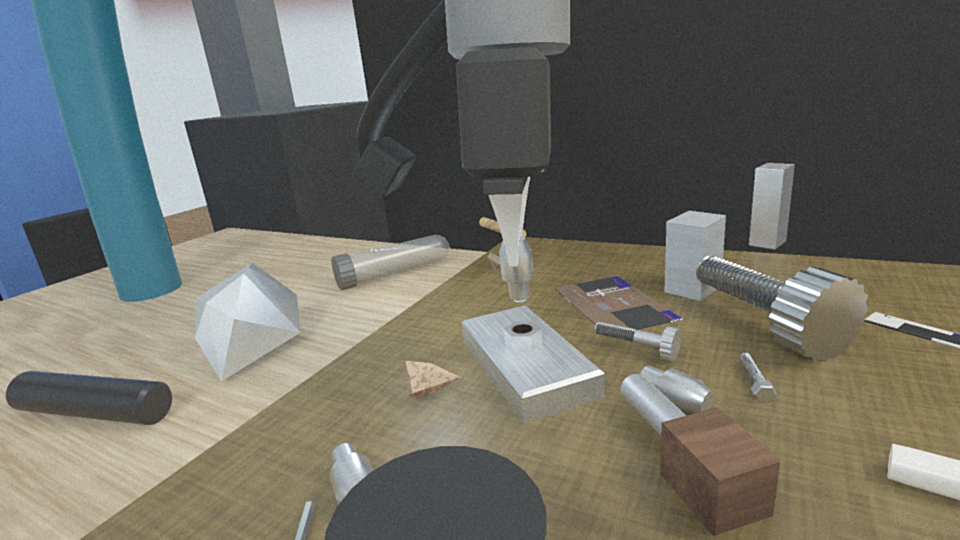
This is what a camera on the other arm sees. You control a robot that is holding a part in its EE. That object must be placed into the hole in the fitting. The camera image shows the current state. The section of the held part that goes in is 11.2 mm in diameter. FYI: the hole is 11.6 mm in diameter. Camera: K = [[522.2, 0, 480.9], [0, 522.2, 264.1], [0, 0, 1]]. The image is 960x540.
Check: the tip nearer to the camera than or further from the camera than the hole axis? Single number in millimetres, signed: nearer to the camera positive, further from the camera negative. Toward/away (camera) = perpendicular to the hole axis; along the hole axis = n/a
0.0
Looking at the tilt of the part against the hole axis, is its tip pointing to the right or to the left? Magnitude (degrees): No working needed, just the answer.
2° right
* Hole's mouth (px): [522, 328]
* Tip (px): [520, 298]
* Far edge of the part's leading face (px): [520, 295]
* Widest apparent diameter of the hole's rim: 20 px
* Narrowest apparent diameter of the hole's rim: 9 px
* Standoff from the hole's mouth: 18.8 mm
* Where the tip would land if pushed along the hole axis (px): [522, 328]
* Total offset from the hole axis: 0.0 mm
